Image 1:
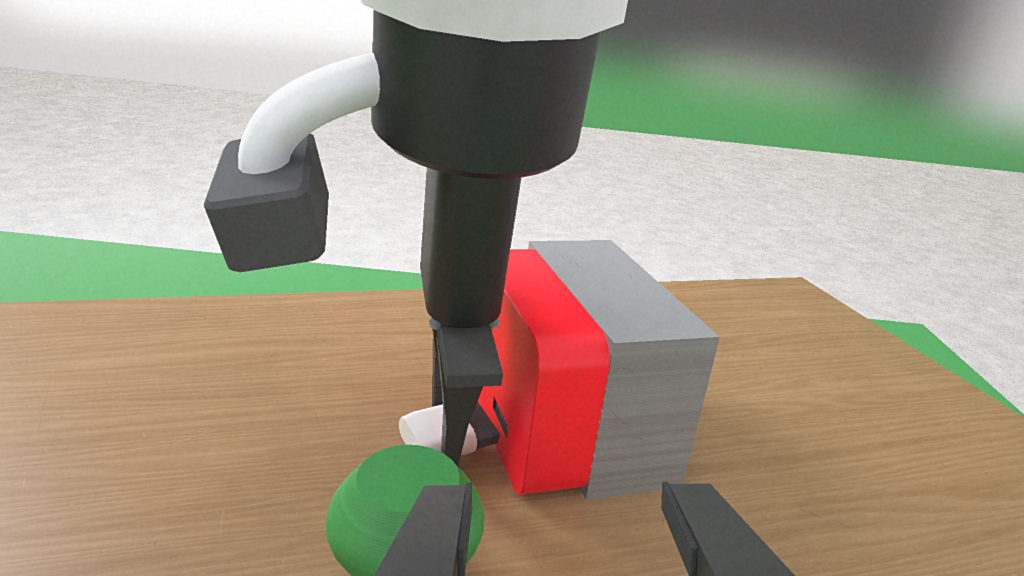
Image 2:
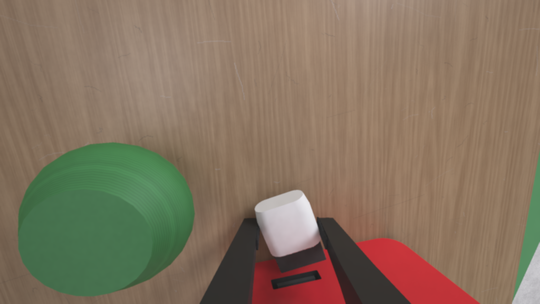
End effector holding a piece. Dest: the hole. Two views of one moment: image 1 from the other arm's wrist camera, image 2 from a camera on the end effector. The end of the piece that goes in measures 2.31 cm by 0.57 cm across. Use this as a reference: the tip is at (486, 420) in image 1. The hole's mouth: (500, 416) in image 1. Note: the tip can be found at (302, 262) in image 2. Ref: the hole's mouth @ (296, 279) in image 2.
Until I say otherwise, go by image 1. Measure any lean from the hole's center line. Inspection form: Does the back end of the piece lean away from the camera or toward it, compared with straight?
The back end leans 13° toward the camera.

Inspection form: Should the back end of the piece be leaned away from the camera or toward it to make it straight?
The back end should be leaned 13° away from the camera.

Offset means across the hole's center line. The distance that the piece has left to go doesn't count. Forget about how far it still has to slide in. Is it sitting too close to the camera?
No

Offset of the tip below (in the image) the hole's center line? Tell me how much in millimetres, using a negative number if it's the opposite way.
1

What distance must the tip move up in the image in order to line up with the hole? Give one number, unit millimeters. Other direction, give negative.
1

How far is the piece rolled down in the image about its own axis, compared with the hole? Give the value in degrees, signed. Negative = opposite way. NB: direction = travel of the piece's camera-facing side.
11

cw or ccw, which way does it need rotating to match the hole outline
ccw

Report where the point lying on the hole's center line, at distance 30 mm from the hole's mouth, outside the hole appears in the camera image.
(430, 423)

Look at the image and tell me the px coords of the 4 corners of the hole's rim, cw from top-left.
(493, 395), (508, 427), (507, 439), (492, 407)

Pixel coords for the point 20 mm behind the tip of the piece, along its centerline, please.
(445, 431)

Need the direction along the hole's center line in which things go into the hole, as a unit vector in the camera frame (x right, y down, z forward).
[0.96, -0.03, 0.29]

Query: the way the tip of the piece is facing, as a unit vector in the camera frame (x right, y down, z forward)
[0.84, -0.13, 0.52]

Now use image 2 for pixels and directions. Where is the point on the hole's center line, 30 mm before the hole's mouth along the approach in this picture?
(292, 222)

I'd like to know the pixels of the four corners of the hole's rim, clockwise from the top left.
(270, 279), (317, 269), (322, 278), (273, 289)

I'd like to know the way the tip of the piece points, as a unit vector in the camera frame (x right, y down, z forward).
[0.34, 0.90, 0.27]

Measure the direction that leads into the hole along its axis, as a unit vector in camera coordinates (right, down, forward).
[0.08, 0.97, 0.22]

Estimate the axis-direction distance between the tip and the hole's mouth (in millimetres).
4

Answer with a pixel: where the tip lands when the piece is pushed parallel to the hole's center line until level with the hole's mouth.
(303, 269)

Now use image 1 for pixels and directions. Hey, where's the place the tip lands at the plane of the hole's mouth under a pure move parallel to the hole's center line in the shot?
(495, 419)
